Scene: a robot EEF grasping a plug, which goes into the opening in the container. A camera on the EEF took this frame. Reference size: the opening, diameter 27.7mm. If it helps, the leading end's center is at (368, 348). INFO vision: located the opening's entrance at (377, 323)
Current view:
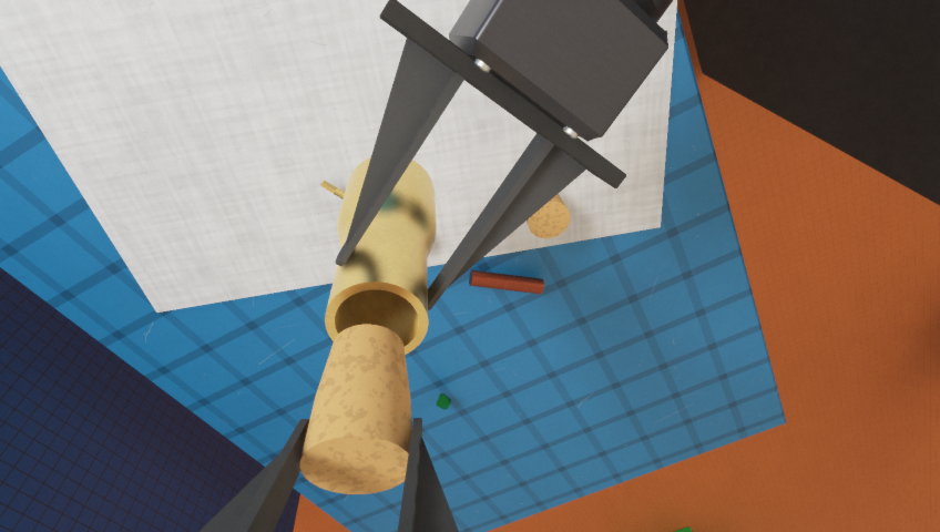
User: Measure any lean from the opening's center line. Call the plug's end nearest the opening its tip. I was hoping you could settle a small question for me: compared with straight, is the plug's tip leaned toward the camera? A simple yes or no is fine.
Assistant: Yes
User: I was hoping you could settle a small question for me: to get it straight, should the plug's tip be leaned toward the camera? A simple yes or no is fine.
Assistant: No
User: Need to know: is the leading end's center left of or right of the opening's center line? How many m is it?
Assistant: 0.0018 m left
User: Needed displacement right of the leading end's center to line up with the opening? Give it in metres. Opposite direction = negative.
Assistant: +0.0018
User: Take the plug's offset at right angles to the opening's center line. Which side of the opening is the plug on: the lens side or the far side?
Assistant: the far side
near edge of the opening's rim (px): (381, 290)
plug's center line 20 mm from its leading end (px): (363, 401)
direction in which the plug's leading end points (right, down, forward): [-0.07, -0.63, 0.77]
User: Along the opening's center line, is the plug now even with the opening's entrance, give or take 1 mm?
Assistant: no
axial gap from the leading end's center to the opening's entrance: 0.0100 m
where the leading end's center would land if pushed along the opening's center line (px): (371, 328)
